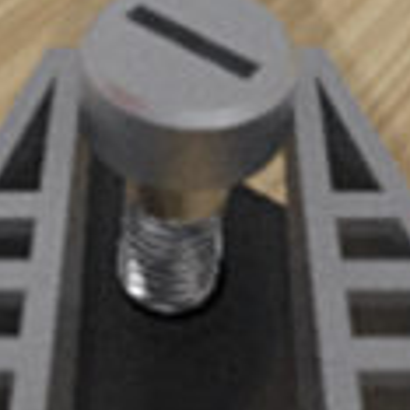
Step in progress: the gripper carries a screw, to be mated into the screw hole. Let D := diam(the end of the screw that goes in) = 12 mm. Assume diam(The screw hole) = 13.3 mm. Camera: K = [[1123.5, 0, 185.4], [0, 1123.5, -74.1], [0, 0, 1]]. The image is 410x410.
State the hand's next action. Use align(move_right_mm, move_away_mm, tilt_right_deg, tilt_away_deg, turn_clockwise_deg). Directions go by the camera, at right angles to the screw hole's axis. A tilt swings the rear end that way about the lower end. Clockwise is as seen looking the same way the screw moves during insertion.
align(0.8, 0.3, -4, -5, 0)
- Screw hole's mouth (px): (174, 273)
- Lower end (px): (167, 272)
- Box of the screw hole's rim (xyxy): [120, 228, 227, 322]
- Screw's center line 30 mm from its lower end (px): (185, 92)
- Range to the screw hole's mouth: 14.4 cm
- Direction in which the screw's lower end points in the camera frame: [-0.07, 0.82, 0.57]
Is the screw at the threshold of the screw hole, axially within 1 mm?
Yes
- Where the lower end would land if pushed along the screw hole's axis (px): (167, 276)
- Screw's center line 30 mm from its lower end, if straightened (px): (164, 109)
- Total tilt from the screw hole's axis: 7°
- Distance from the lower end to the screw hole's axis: 0.001 m
